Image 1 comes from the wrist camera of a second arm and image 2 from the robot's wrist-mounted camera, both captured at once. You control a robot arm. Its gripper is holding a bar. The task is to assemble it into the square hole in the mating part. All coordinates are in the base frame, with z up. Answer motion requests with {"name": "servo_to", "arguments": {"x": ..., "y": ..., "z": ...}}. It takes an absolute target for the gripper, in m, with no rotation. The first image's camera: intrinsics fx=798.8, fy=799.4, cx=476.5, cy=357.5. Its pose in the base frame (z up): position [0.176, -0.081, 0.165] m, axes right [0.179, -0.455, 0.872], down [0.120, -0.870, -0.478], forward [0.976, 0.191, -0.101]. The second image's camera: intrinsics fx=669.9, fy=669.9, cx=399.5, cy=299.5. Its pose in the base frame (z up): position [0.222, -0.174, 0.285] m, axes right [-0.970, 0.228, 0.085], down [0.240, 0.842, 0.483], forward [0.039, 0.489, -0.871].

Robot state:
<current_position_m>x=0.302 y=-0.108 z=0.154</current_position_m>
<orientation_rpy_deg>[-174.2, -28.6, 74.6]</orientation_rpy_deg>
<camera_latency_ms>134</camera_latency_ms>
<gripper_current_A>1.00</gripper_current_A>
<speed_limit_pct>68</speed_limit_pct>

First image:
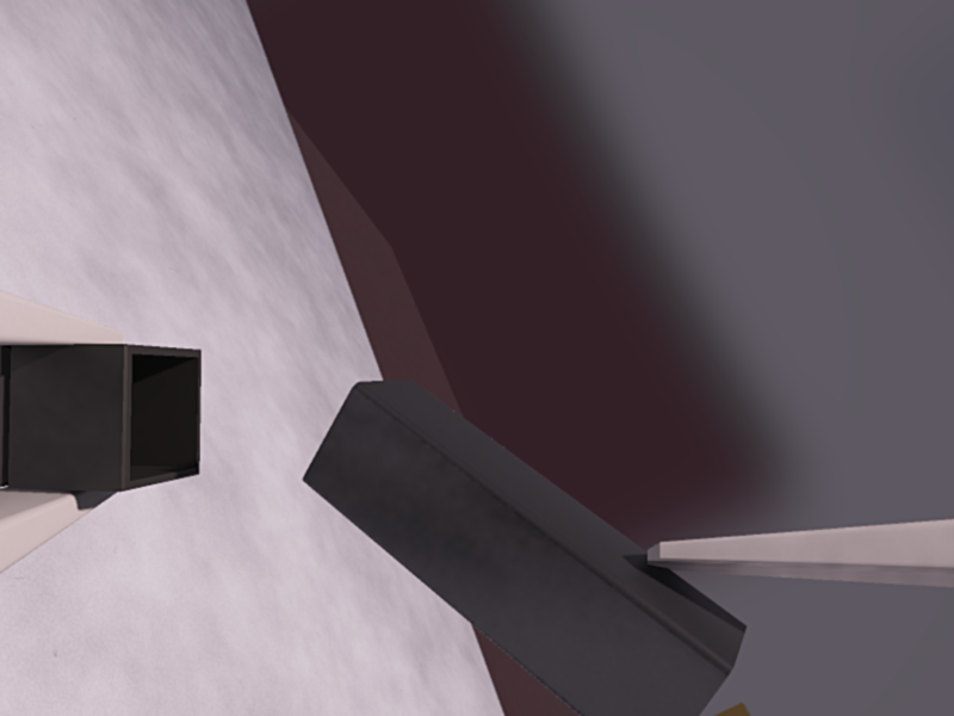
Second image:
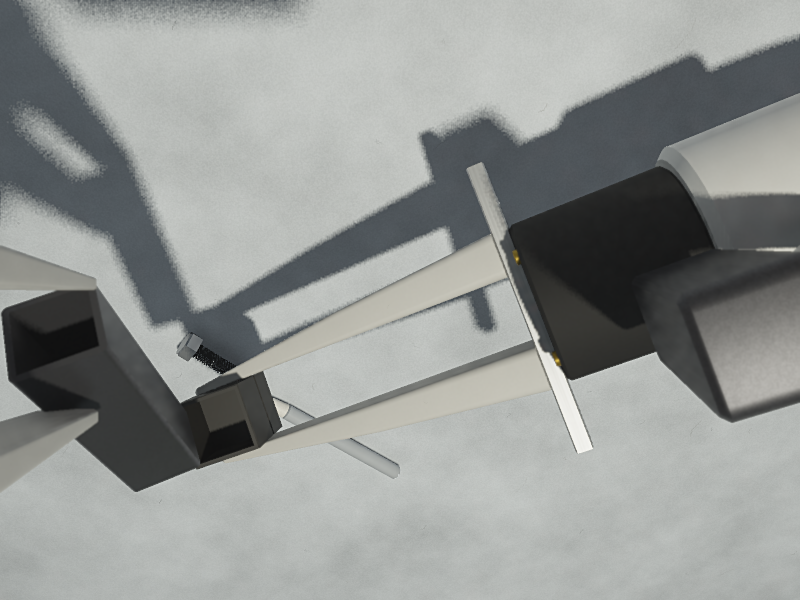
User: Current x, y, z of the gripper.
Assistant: x=0.302 y=-0.108 z=0.154

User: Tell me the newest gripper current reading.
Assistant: 1.00 A

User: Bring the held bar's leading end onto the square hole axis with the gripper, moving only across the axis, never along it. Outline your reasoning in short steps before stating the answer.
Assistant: Now at x=0.302 y=-0.108 z=0.154
Move by x=-0.006 y=0.001 z=0.001
x: 0.302 - 0.006 = 0.296
y: -0.108 + 0.001 = -0.107
z: 0.154 + 0.001 = 0.155
Answer: {"name": "servo_to", "arguments": {"x": 0.296, "y": -0.107, "z": 0.155}}
